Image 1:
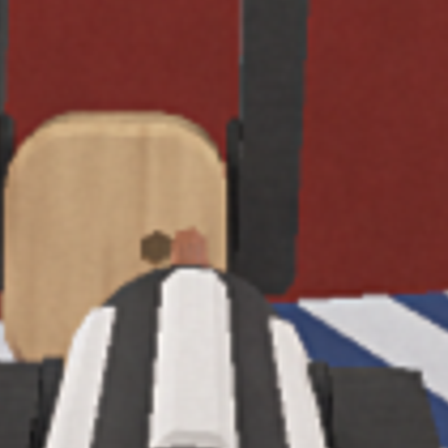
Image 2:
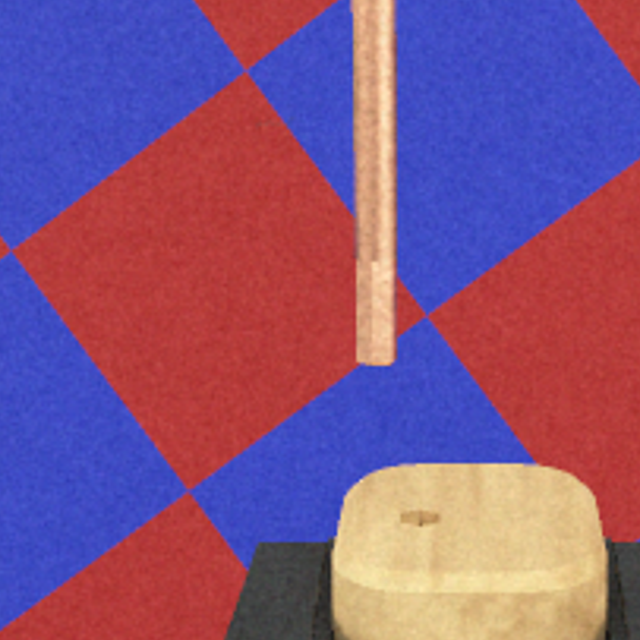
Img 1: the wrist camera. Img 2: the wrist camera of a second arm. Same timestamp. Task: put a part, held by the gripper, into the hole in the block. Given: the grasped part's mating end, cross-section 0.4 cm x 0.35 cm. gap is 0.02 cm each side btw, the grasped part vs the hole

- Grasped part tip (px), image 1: (189, 243)
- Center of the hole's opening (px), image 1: (157, 248)
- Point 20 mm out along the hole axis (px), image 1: (154, 274)
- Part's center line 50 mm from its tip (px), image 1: (187, 346)
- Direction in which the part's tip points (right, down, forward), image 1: [-0.04, -0.08, 1.00]
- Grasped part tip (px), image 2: (377, 362)
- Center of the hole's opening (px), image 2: (419, 517)
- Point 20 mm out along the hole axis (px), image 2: (417, 320)
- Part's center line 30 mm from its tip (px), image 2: (374, 42)
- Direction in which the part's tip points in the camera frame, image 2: [0.00, 0.99, 0.17]
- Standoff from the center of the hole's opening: 17 mm
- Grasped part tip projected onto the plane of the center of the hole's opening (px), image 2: (379, 529)
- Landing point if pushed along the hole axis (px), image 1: (189, 224)

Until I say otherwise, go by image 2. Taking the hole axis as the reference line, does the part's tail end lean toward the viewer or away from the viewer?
Away

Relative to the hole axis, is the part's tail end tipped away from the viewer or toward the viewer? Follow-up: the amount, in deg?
Away, 2 degrees

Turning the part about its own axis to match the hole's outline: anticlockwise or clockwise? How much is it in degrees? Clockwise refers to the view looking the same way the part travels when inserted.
Hard to tell from this view: somewhere between 13 degrees clockwise and 16 degrees anticlockwise. A closer look or another angle would help.

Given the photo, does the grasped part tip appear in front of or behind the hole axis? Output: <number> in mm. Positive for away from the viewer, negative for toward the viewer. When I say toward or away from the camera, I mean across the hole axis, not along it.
-3

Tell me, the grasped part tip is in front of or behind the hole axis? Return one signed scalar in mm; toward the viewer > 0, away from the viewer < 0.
3

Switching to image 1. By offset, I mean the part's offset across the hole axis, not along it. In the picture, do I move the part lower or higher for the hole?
Move it lower in the picture.

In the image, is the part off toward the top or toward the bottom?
Top
